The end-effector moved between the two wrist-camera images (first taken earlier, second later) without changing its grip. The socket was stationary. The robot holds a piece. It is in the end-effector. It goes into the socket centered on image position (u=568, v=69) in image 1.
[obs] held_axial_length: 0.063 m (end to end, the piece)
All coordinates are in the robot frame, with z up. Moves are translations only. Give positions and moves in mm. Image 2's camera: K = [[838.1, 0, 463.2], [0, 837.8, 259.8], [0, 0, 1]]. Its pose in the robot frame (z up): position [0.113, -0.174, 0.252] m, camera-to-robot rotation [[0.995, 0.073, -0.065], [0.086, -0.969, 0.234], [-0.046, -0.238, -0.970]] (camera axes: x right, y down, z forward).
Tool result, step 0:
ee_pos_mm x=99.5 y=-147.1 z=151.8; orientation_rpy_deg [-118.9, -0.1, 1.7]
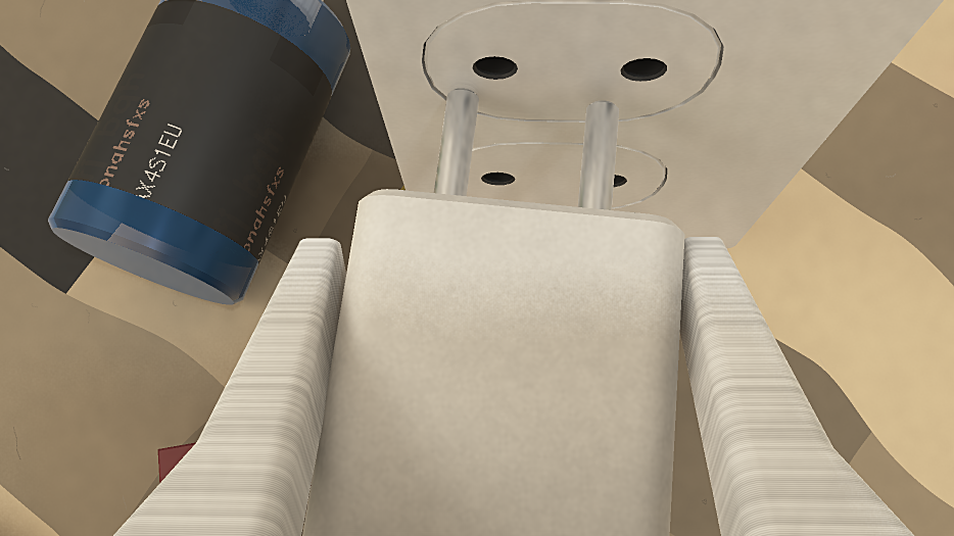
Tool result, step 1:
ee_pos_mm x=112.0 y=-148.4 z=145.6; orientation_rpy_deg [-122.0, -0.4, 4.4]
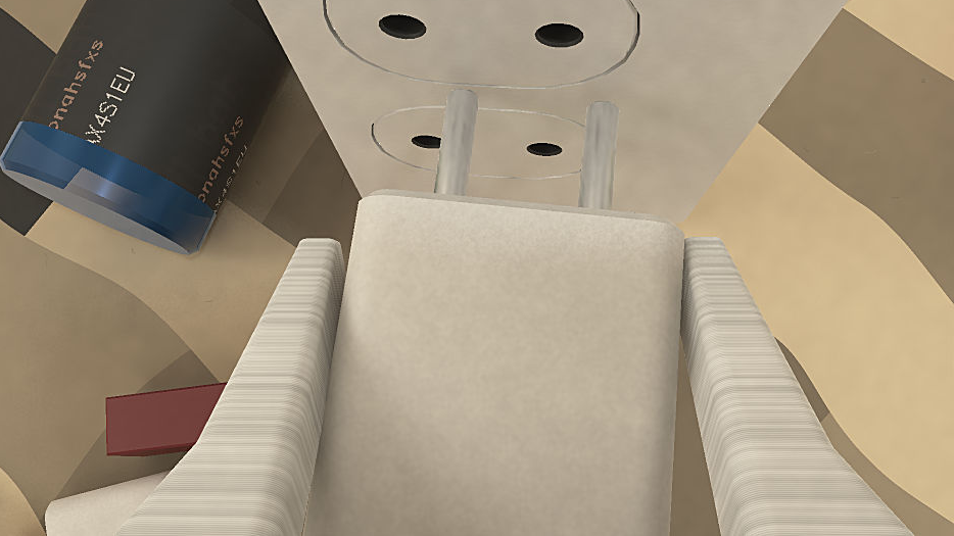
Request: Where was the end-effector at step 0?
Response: x=99.5 y=-147.1 z=151.8
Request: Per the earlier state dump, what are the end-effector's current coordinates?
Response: x=112.0 y=-148.4 z=145.6
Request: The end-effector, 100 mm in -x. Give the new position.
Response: x=12.0 y=-148.4 z=145.6
